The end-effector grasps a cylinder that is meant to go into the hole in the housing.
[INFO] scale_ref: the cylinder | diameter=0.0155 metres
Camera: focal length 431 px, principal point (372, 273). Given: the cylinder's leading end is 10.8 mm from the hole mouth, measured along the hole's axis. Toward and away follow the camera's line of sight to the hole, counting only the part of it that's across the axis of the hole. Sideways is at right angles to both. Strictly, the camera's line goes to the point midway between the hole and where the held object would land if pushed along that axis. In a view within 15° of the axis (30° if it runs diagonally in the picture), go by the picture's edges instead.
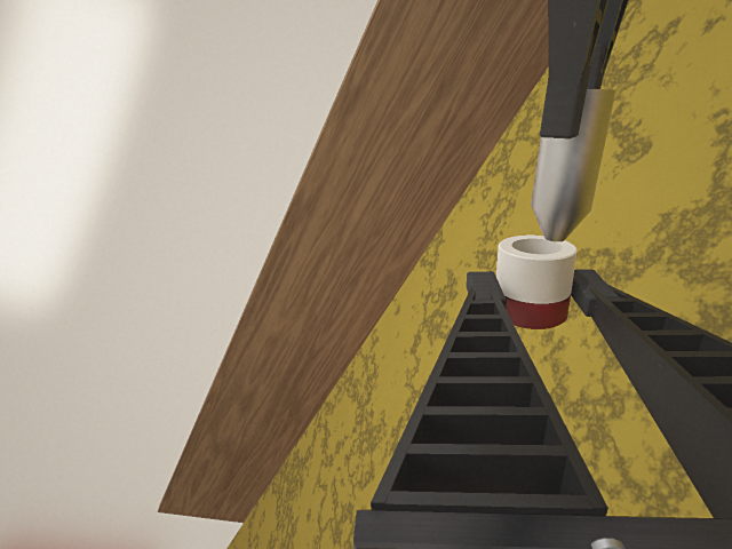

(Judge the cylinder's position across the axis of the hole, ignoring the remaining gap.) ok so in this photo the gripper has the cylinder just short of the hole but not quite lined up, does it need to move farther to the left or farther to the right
farther to the left
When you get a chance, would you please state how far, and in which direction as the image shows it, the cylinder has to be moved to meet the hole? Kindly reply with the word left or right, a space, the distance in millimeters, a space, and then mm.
left 5 mm
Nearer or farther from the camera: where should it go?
farther
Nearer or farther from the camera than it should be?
nearer
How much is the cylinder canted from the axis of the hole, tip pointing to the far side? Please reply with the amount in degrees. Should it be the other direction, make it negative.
-2
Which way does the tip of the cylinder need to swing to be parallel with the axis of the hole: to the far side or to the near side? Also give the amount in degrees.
far side, 2 degrees
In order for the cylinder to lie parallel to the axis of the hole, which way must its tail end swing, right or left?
left
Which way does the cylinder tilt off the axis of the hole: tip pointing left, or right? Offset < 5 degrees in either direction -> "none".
none
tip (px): (554, 239)
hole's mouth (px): (536, 246)
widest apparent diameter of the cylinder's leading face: 20 px
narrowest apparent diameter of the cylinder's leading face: 5 px
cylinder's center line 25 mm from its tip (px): (570, 147)
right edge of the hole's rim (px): (562, 248)
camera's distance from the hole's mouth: 15.9 cm
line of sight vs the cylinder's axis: 74 degrees
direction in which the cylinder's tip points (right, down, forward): [-0.02, 0.93, 0.37]
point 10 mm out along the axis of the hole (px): (539, 217)
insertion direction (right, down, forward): [0.05, 0.92, 0.38]
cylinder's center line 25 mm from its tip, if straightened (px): (565, 147)
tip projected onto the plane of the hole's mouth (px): (550, 274)
